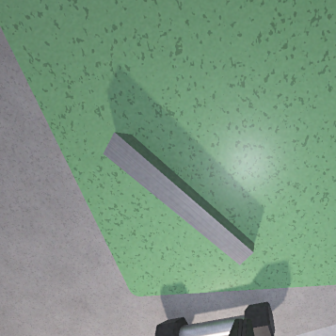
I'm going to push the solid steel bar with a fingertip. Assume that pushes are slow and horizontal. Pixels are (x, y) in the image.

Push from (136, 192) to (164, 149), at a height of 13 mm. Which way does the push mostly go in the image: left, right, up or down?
up

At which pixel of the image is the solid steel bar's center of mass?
(190, 205)

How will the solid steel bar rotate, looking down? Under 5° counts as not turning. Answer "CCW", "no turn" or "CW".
CW
